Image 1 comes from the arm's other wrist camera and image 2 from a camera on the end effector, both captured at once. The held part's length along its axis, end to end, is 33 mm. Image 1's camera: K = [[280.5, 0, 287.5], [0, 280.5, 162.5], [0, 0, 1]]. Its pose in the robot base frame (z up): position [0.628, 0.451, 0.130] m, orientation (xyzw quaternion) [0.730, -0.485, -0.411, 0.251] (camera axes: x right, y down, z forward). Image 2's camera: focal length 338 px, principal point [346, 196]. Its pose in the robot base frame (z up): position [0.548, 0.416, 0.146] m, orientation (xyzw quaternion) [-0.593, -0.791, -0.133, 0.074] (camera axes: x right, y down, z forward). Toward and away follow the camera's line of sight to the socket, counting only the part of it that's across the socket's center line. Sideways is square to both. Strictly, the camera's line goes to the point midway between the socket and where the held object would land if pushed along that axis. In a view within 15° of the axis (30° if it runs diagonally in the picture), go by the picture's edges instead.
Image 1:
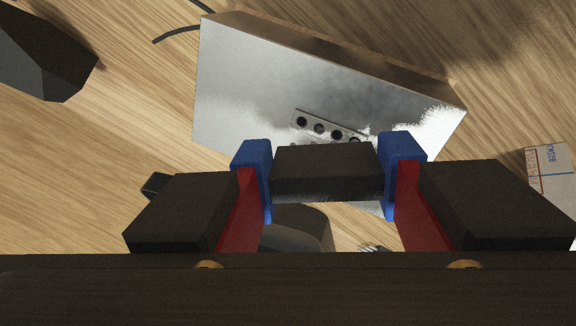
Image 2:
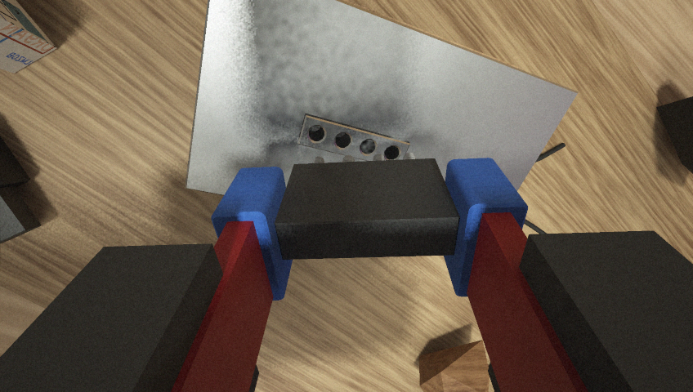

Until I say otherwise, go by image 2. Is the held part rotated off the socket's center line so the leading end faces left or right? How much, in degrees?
right, 11°

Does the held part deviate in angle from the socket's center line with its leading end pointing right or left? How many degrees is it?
right, 11°

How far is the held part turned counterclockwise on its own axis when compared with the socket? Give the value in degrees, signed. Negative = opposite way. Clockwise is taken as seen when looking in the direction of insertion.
22

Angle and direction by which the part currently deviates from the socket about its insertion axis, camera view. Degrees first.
22° counterclockwise

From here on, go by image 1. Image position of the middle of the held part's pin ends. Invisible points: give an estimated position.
[323, 144]

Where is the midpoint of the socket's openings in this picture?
[327, 132]

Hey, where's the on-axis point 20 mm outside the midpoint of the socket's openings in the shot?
[318, 154]

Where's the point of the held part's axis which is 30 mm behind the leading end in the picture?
[325, 184]

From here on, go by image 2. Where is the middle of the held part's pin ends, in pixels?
[363, 159]

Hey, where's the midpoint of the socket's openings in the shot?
[356, 144]

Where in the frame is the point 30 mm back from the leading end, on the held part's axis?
[366, 231]

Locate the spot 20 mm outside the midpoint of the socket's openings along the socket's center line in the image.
[371, 174]

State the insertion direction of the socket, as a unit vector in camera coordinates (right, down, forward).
[-0.17, -0.49, 0.85]

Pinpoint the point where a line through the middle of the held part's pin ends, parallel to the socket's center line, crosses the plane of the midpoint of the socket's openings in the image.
[355, 144]

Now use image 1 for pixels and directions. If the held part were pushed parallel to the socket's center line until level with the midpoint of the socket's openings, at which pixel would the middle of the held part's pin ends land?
[328, 132]
